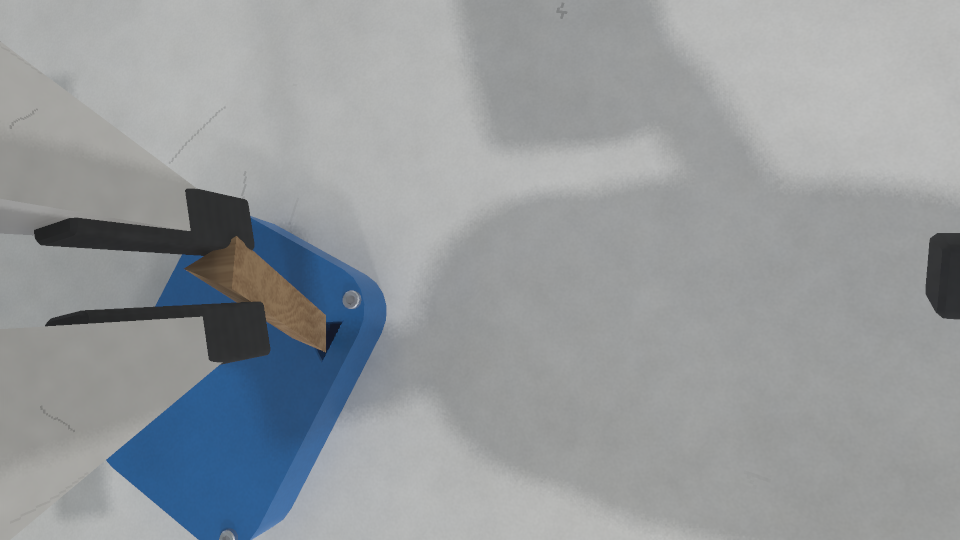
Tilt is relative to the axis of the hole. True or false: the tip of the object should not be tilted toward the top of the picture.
False
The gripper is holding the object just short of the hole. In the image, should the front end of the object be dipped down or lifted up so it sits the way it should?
up
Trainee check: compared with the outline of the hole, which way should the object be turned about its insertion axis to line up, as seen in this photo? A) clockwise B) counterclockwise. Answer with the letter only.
A
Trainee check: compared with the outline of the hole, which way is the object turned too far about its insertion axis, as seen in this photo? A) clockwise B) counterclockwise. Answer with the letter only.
B
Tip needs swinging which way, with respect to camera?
Toward the camera.
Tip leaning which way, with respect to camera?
Away from the camera.
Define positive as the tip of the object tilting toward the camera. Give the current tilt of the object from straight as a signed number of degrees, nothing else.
-11
